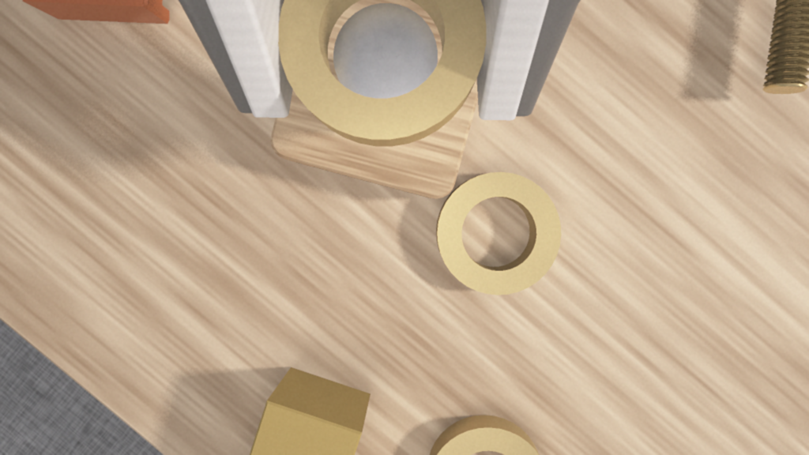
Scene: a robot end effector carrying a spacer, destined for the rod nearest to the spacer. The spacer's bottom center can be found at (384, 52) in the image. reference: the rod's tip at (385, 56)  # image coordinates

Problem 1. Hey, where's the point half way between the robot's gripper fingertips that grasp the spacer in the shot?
(385, 78)
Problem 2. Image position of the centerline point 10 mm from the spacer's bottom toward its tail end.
(381, 35)
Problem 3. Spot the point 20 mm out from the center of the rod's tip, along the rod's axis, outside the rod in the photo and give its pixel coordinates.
(379, 26)
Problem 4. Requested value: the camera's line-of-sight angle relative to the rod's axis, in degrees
15.6
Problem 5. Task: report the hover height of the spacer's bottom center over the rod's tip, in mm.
3.2
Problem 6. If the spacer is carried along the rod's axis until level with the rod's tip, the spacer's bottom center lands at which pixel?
(385, 56)
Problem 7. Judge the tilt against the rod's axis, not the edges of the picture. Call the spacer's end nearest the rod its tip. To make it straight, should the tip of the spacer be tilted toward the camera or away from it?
The tip should be tilted 2.2° away from the camera.
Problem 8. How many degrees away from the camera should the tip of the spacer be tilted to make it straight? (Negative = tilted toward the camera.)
2.2°
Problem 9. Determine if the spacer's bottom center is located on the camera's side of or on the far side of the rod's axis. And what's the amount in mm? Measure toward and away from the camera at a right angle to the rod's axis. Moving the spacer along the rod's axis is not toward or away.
0.0 mm
